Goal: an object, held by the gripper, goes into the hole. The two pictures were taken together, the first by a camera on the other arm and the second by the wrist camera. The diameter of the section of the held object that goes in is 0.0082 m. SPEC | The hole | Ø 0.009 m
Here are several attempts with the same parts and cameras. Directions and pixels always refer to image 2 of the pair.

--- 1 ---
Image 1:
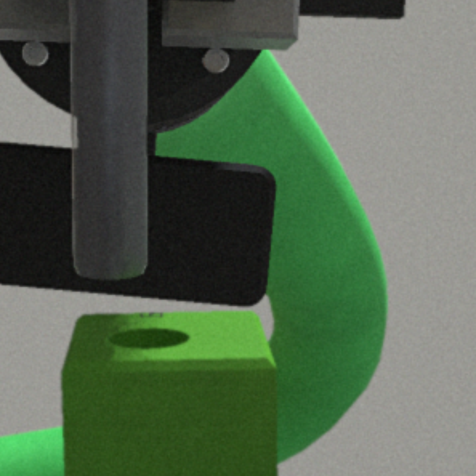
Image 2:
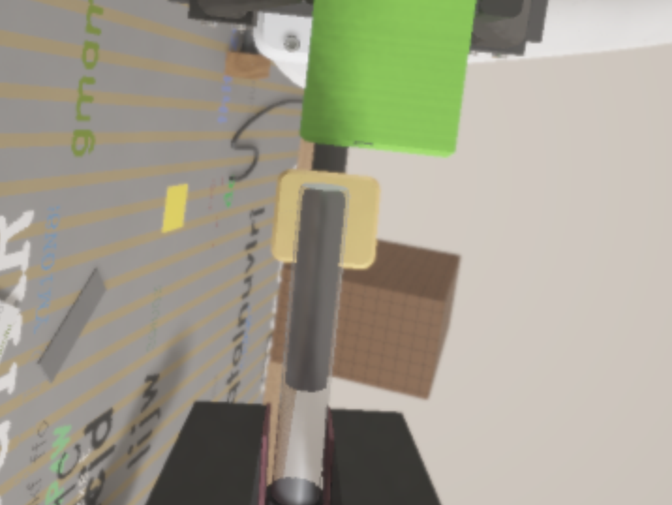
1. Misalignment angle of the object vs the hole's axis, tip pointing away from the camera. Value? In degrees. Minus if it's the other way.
-2

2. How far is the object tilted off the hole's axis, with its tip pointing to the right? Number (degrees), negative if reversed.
-1

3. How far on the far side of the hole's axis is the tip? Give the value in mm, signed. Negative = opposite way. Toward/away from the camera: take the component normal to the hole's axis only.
-1

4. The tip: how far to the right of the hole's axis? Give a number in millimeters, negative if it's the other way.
-4
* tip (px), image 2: (325, 186)
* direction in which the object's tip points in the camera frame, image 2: [0.09, -0.99, -0.13]

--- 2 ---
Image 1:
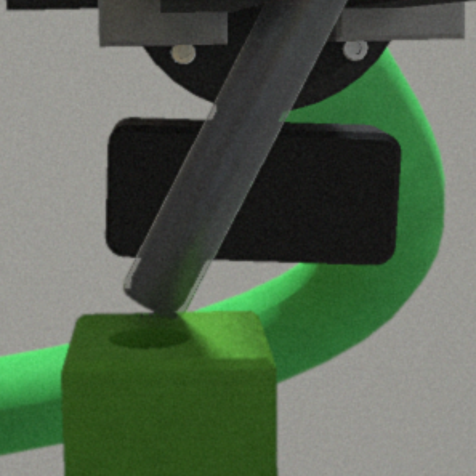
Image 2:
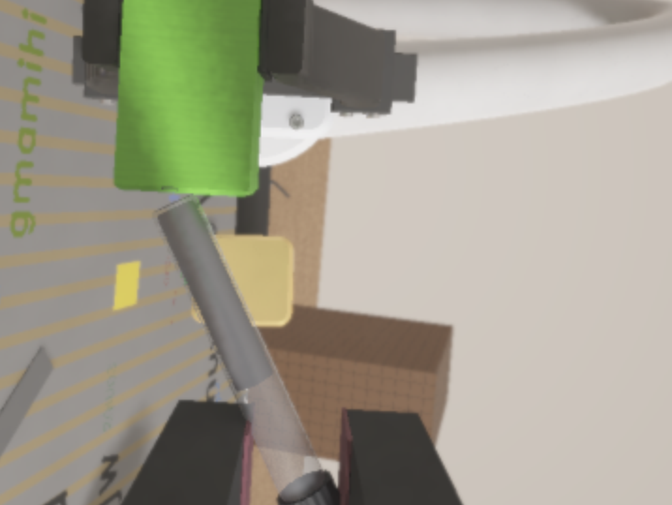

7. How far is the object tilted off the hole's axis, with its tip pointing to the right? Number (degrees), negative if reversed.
-28

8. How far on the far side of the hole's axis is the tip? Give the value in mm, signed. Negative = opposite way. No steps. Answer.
-9

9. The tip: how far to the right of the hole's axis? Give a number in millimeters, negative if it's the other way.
-1
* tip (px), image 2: (172, 203)
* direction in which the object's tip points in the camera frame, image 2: [-0.42, -0.91, 0.01]

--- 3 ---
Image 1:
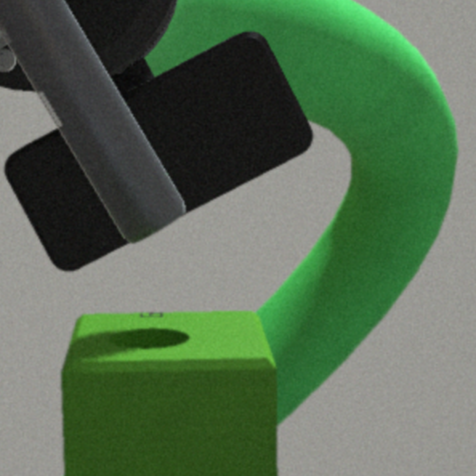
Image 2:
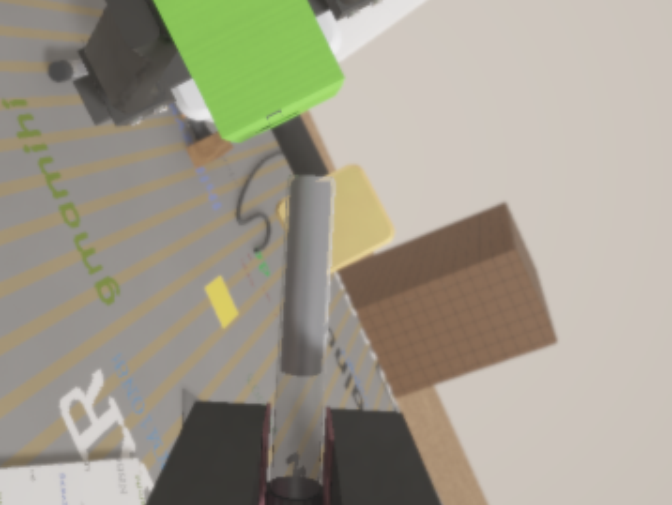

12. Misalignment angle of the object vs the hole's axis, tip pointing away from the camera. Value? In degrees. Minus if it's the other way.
2

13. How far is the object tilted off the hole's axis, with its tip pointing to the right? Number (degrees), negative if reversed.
29

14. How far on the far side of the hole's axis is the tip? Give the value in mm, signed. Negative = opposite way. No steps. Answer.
-8

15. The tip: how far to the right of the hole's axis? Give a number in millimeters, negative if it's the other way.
1
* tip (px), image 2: (311, 175)
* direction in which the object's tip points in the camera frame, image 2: [0.05, -1.00, 0.01]

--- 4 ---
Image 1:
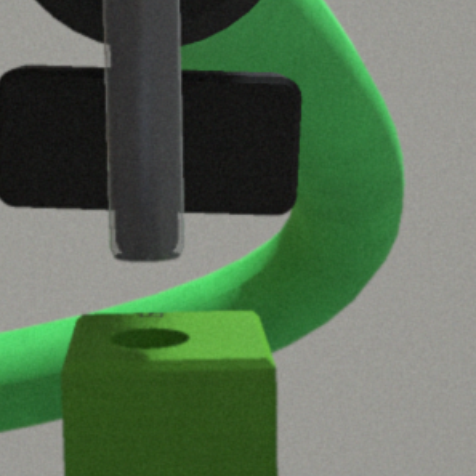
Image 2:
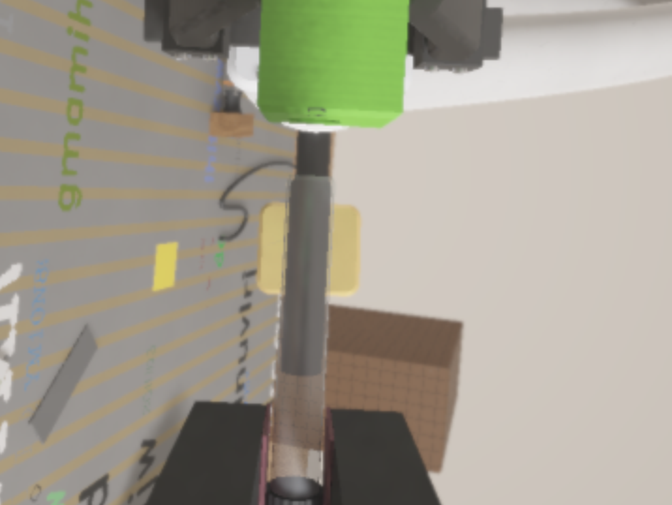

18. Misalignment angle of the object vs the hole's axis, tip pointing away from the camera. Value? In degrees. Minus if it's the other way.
0

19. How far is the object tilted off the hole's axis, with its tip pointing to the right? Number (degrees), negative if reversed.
0

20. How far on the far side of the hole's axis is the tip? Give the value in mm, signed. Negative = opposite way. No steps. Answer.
0

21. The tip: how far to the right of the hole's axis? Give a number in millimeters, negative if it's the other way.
0
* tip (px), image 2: (311, 175)
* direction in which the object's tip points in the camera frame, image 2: [0.05, -1.00, 0.01]

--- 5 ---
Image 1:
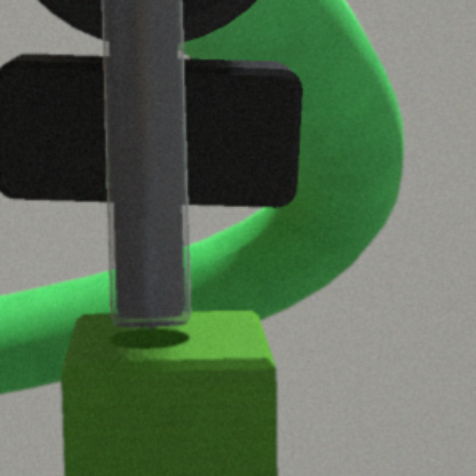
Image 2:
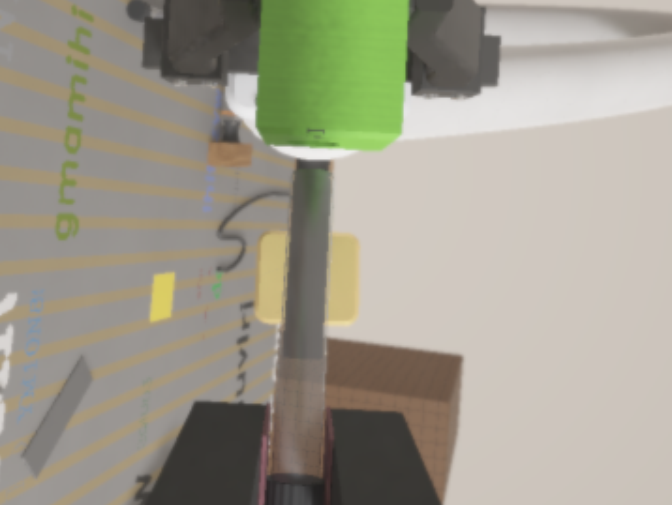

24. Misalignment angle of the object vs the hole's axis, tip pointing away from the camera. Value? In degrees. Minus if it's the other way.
9

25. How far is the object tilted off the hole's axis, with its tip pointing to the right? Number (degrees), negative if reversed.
0

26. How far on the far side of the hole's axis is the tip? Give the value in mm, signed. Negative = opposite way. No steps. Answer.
11

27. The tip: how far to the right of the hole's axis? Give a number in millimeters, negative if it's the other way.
0
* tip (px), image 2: (313, 172)
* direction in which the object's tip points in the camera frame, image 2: [0.06, -0.98, 0.21]

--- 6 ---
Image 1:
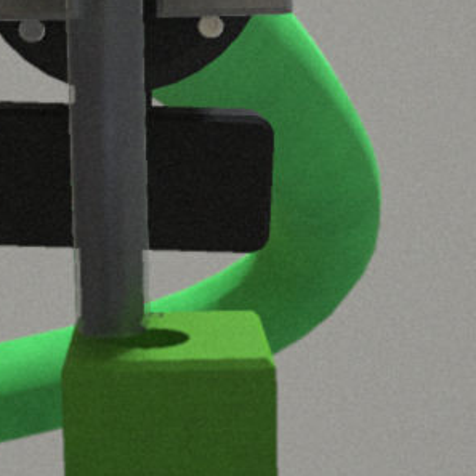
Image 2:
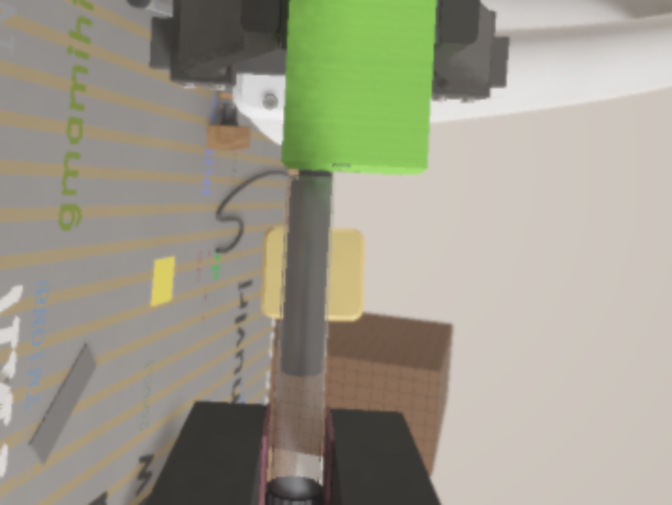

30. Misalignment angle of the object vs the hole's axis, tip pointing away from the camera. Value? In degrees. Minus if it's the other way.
0

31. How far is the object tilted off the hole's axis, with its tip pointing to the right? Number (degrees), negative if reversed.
0

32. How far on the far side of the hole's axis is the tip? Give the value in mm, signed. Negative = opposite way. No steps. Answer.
0

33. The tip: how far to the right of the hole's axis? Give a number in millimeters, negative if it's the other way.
-4
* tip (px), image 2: (311, 175)
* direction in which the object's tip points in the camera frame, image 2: [0.05, -1.00, 0.01]
